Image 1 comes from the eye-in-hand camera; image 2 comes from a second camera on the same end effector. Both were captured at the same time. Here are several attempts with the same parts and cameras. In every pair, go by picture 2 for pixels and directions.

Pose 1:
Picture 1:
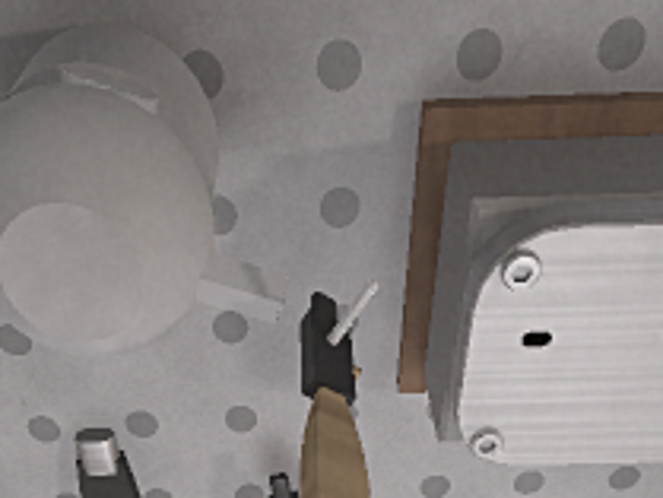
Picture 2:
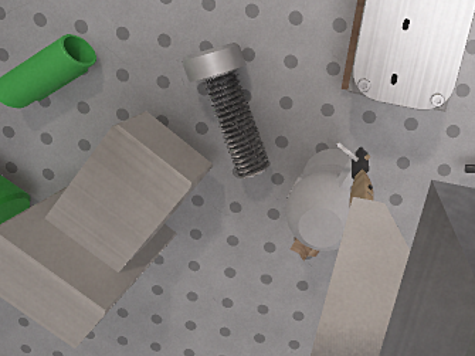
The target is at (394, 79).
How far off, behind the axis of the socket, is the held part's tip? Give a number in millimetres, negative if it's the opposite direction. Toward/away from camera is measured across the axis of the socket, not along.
29.1
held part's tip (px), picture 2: (359, 150)
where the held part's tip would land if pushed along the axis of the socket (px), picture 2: (359, 149)
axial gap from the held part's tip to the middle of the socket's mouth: 1.2 mm

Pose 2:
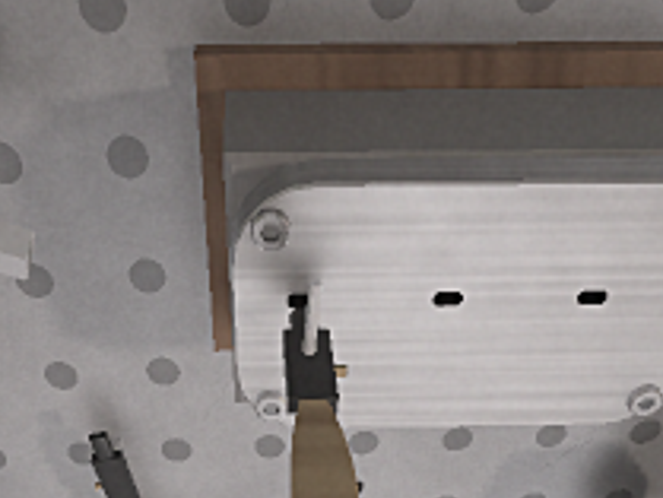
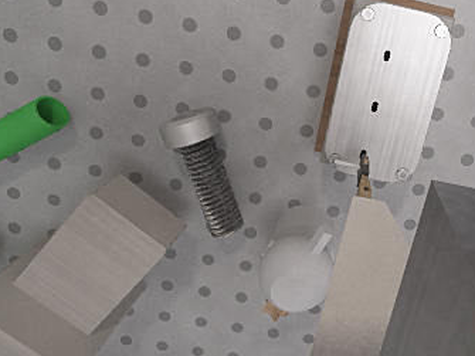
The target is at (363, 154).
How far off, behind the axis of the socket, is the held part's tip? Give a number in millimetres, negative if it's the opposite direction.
0.1
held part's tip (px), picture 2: (363, 158)
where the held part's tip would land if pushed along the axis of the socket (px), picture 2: (363, 154)
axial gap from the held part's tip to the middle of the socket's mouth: 3.5 mm

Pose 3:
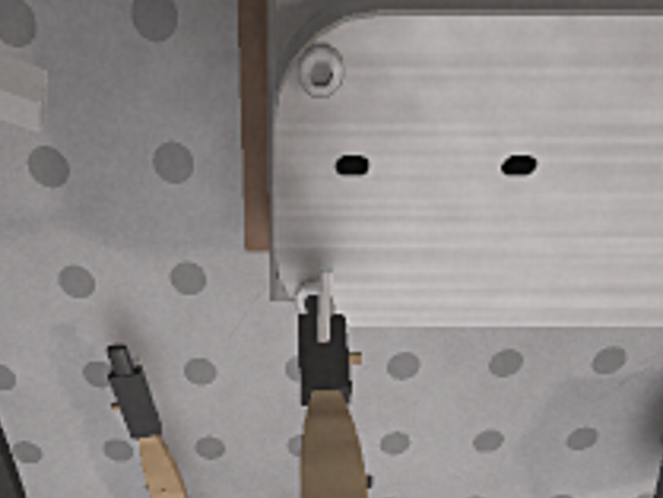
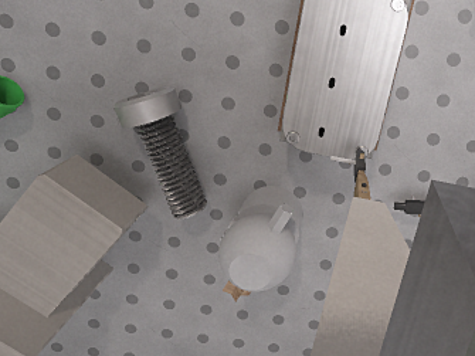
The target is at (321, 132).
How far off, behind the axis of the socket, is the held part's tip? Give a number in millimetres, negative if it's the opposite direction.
5.5
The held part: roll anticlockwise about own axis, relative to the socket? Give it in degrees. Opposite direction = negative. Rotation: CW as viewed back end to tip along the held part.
0
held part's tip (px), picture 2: (358, 152)
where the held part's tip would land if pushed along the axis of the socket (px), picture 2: (358, 148)
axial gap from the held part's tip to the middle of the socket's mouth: 3.8 mm

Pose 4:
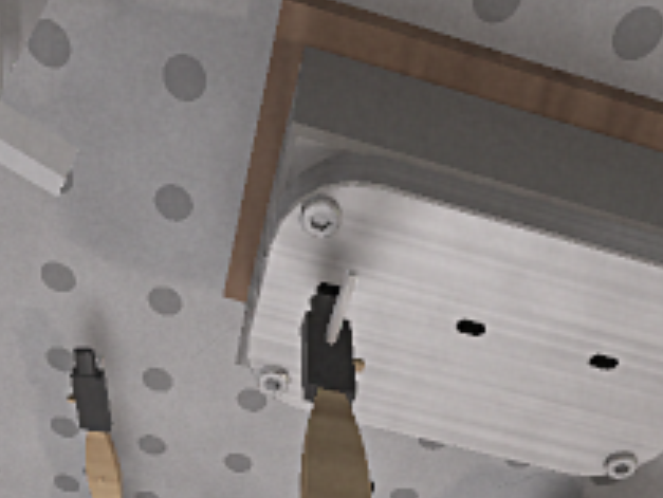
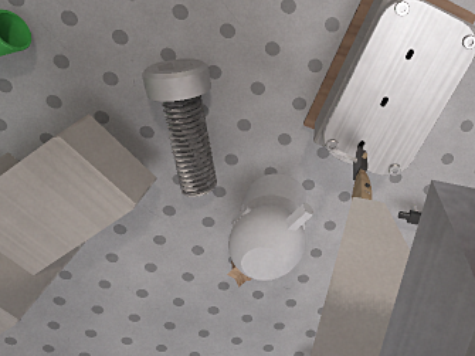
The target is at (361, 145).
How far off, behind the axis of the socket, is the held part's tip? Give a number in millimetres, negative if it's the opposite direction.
0.6
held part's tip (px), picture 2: (359, 150)
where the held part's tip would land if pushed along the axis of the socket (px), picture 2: (358, 146)
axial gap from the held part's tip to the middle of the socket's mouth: 3.0 mm

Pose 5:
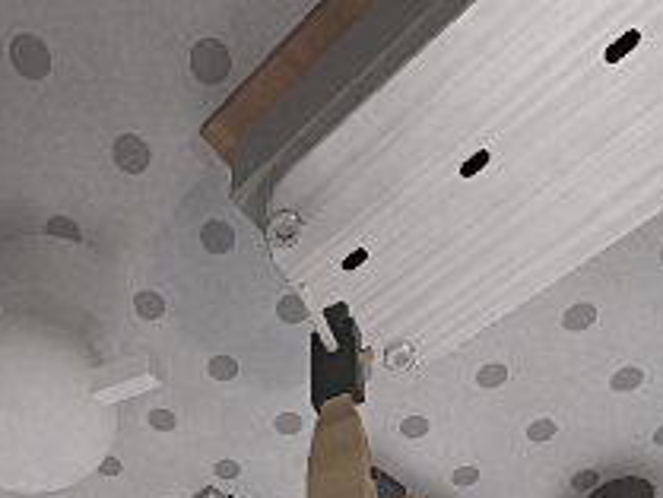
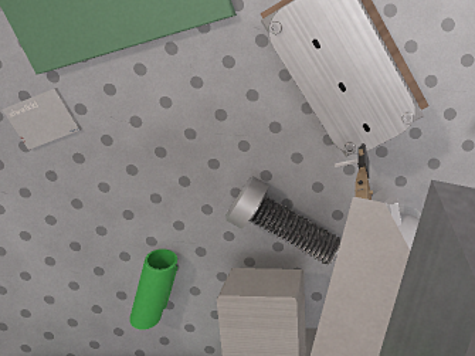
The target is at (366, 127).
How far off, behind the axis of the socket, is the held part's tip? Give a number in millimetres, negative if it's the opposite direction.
3.0
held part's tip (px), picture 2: (363, 147)
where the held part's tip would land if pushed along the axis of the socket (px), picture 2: (363, 134)
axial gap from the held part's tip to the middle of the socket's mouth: 14.0 mm
